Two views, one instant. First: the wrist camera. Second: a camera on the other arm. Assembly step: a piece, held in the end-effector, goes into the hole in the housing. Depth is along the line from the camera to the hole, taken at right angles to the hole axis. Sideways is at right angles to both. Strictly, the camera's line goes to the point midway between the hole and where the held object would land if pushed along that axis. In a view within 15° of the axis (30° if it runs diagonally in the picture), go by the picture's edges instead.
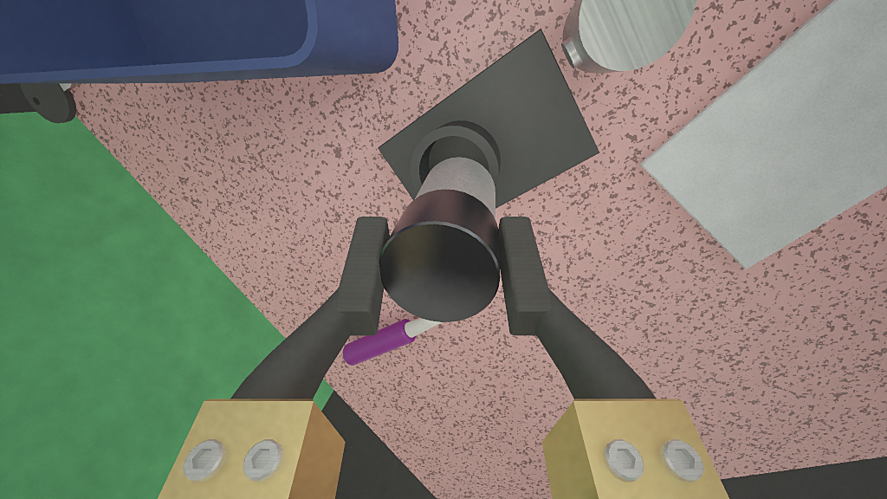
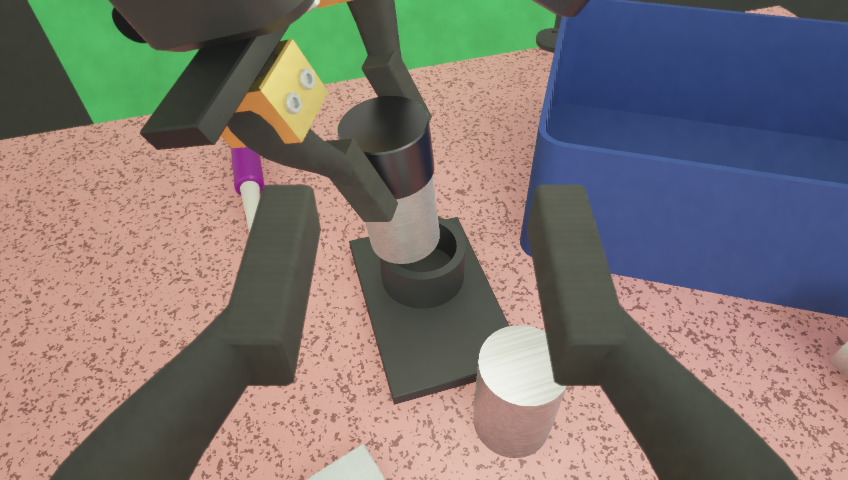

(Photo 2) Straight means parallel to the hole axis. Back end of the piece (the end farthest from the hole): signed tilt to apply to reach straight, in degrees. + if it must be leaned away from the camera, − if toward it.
2°
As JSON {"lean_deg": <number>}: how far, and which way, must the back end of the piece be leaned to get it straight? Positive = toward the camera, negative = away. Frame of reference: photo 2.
{"lean_deg": -2}
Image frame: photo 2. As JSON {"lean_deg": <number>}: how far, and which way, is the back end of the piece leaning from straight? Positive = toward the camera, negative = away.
{"lean_deg": 2}
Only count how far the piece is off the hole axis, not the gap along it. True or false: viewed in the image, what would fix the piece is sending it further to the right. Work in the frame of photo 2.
True
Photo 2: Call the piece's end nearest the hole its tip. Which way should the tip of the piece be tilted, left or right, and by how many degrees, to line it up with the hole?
Left, 5 degrees
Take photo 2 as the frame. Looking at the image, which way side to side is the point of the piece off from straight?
Right
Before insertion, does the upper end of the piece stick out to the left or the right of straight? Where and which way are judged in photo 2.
left
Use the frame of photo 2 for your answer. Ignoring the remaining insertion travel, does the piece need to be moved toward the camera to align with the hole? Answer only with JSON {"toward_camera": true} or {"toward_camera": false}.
{"toward_camera": false}
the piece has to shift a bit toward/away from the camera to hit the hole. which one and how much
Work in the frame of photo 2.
away, 1.3 mm
